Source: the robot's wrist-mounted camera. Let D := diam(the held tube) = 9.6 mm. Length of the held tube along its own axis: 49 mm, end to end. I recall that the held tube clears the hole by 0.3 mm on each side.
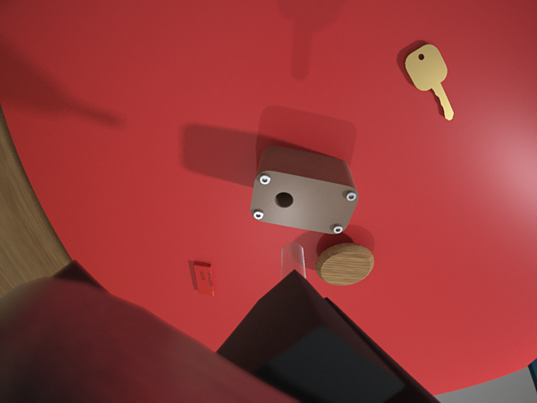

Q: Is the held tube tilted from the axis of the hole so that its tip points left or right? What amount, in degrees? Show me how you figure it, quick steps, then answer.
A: Tip at (292, 250)
10 mm back along its center line: (292, 264)
If it were straight, that would be at (291, 266)
The difference has a component of 0.9 px right
At about 2.41 px/mm, that's 0.9 / 2.41 = 0.4 mm
Its rear end leans asin(0.4 / 10) = 2° that way, so its tip points left
Answer: Left, 2°

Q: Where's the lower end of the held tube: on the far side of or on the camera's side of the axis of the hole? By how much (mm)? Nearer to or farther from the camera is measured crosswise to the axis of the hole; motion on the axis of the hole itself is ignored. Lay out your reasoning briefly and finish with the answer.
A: Tip at (292, 250), hole at (283, 200)
Gap along the axis ≈ 43.4 mm
Pushed straight in, it lands at (293, 195)
Its miss has a component of 4.6 px towards the camera
Scale that way ≈ 1.46 px/mm
Offset = 4.6 / 1.46 = 3.2 mm
Answer: Camera's side, 3.2 mm

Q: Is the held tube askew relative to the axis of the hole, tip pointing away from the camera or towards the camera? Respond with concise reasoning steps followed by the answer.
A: If it were straight, the held tube would be seen about 45° from end-on
It's seen about 36° from end-on
Its rear end leans 45 - 36 = 9° towards the camera, so its tip points away from the camera
Answer: Away
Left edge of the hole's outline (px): (275, 199)
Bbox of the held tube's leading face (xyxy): [282, 242, 302, 257]
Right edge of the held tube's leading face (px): (302, 250)
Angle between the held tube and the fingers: 13°
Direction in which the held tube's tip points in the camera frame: [0.05, -0.44, 0.90]
